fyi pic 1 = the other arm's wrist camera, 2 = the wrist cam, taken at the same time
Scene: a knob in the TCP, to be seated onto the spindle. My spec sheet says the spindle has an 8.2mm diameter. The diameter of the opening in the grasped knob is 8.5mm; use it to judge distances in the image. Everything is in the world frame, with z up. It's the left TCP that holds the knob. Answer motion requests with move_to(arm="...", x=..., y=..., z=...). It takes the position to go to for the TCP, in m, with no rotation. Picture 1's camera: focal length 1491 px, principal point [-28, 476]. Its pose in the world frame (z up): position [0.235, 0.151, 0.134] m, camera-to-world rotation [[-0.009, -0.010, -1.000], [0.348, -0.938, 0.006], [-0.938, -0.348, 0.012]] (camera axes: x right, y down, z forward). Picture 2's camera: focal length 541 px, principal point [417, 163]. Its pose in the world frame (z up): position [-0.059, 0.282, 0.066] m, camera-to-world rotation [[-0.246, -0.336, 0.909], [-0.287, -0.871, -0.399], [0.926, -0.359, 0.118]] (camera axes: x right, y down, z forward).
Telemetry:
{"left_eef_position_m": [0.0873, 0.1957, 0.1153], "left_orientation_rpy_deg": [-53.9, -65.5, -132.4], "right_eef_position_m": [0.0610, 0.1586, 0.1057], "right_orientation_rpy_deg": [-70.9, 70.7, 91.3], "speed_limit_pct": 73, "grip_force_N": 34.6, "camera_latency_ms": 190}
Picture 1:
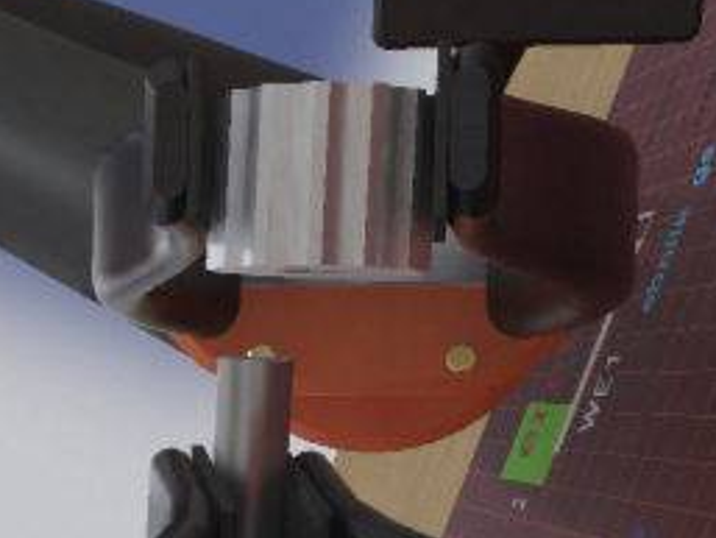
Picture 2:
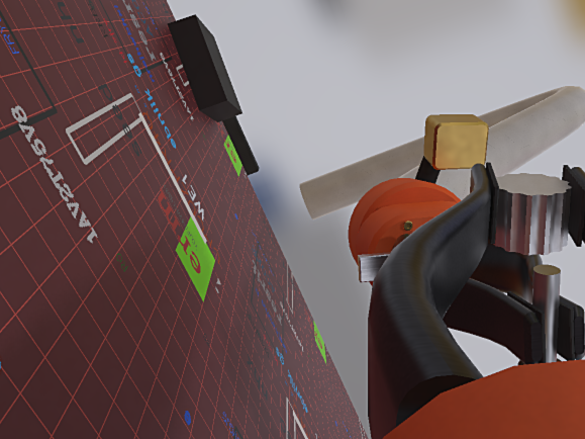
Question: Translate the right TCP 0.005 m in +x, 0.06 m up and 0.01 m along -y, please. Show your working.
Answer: Now at [0.0610, 0.1586, 0.1057]
Move by [0.0050, -0.0100, 0.0600]
x: 0.0610 + 0.0050 = 0.0660
y: 0.1586 - 0.0100 = 0.1486
z: 0.1057 + 0.0600 = 0.1657
Answer: move_to(arm="right", x=0.0660, y=0.1486, z=0.1657)
